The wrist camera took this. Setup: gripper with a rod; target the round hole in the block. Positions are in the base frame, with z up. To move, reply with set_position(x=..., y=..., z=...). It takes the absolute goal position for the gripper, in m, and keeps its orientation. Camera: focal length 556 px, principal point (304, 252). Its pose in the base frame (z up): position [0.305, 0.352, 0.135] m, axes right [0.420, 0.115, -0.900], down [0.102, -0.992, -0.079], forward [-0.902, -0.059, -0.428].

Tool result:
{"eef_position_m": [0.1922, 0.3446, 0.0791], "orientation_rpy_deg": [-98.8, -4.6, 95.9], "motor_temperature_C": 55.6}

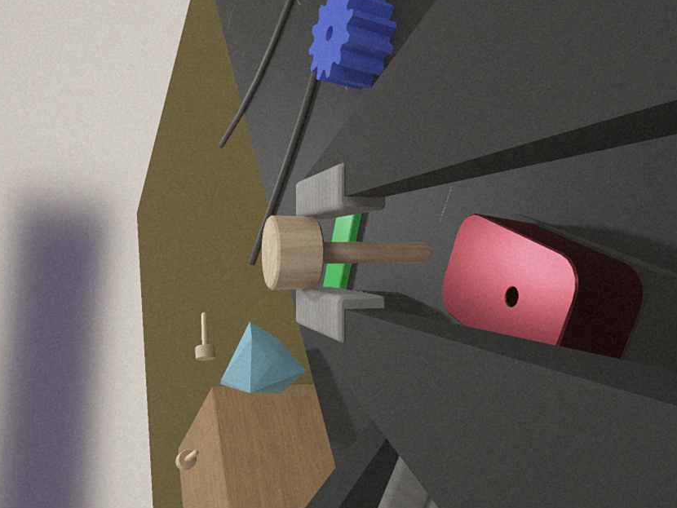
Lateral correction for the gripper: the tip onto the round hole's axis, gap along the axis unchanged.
set_position(x=0.1859, y=0.3363, z=0.0784)

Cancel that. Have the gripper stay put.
set_position(x=0.1922, y=0.3446, z=0.0791)
